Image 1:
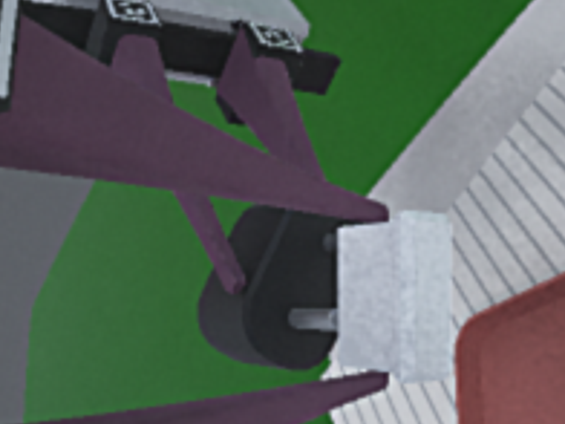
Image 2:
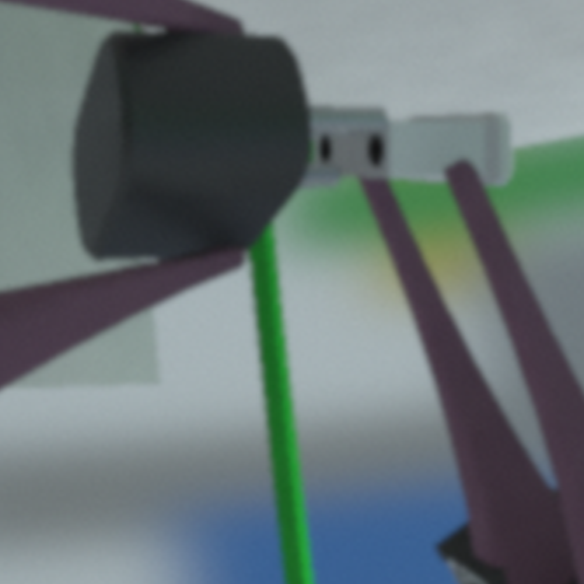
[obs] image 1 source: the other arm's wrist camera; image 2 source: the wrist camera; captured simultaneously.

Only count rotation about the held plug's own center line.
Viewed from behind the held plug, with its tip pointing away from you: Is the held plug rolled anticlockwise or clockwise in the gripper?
anticlockwise
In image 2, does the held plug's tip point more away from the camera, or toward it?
away
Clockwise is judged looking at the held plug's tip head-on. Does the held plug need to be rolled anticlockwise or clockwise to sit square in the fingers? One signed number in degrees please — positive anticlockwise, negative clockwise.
+28
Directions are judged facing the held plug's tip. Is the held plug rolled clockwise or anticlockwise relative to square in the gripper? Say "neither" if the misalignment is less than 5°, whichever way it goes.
clockwise
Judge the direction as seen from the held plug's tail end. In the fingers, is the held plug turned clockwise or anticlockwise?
anticlockwise
